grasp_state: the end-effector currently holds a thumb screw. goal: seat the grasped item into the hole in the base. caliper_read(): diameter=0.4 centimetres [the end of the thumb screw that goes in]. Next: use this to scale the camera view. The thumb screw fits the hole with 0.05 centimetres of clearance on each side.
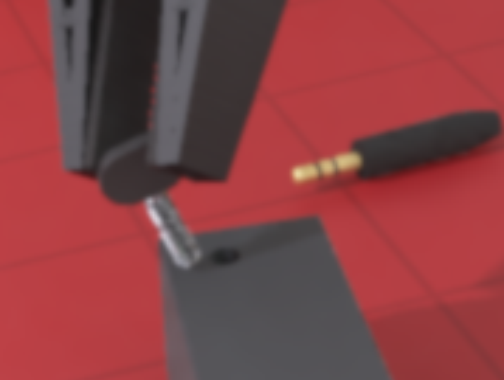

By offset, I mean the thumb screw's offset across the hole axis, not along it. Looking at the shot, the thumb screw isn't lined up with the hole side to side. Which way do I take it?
Right
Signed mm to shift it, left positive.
-6 mm
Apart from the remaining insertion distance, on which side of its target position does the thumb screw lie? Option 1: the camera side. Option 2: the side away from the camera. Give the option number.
1
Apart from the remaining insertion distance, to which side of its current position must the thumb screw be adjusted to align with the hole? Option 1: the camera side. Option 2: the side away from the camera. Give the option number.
2
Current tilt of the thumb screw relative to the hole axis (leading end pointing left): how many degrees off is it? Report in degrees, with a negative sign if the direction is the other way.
-20
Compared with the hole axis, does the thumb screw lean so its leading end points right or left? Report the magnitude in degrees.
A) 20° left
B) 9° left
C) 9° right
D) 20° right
D
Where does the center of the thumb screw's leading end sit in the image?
(189,259)
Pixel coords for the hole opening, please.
(224,256)
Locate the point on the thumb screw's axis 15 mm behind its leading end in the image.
(151,187)
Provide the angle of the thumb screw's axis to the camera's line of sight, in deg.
56°
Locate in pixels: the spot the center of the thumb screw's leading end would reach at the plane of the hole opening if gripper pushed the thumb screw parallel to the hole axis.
(189,268)
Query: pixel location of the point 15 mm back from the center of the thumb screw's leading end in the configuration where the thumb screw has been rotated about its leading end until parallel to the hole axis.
(184,178)
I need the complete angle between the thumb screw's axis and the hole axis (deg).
20°
